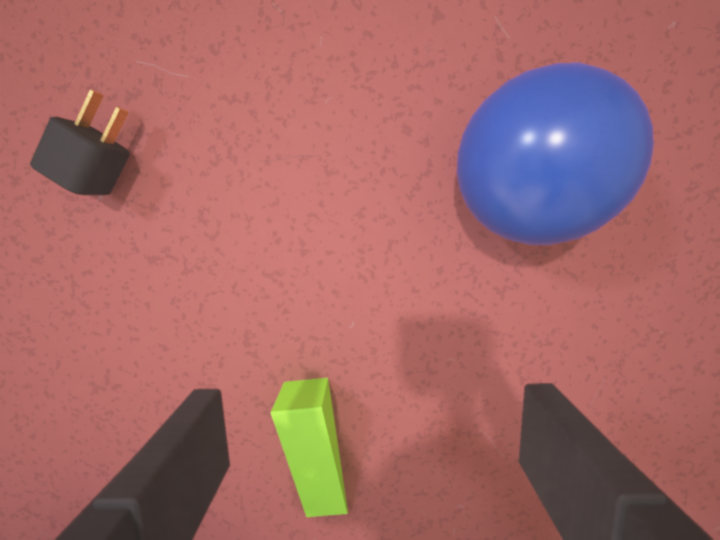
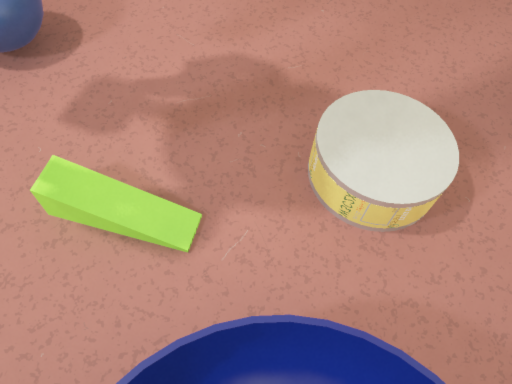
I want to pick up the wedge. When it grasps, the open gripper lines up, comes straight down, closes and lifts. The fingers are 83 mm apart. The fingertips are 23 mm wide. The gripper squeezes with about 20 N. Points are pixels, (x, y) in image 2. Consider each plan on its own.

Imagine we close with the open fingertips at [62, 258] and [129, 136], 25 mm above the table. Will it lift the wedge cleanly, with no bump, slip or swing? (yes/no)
no

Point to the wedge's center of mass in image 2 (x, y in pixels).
[103, 202]

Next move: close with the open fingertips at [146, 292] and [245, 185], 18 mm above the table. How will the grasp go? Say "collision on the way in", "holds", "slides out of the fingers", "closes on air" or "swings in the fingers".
closes on air
